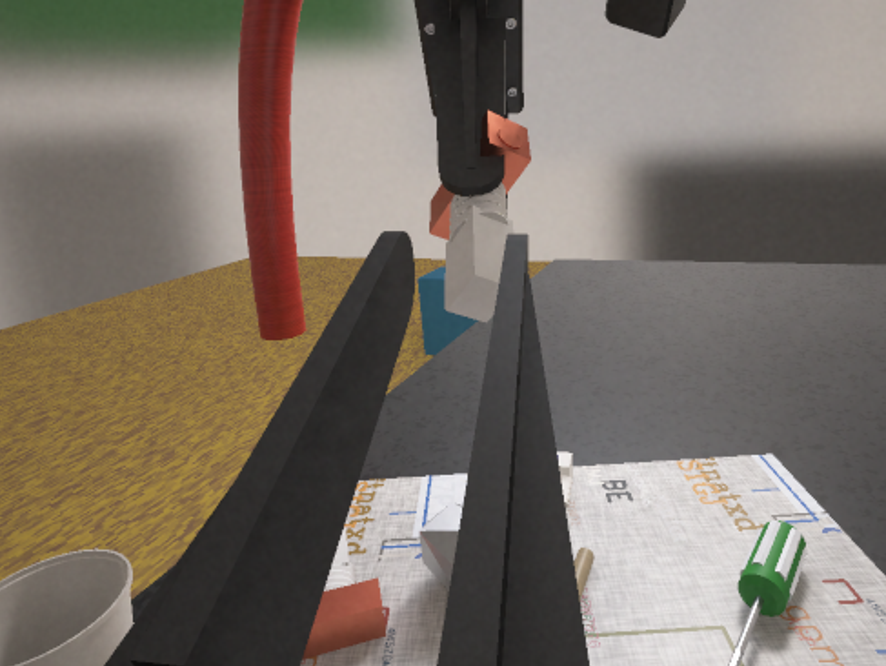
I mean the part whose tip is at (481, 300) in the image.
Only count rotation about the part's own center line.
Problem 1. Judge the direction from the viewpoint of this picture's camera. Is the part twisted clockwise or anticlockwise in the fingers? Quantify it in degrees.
clockwise, 32°
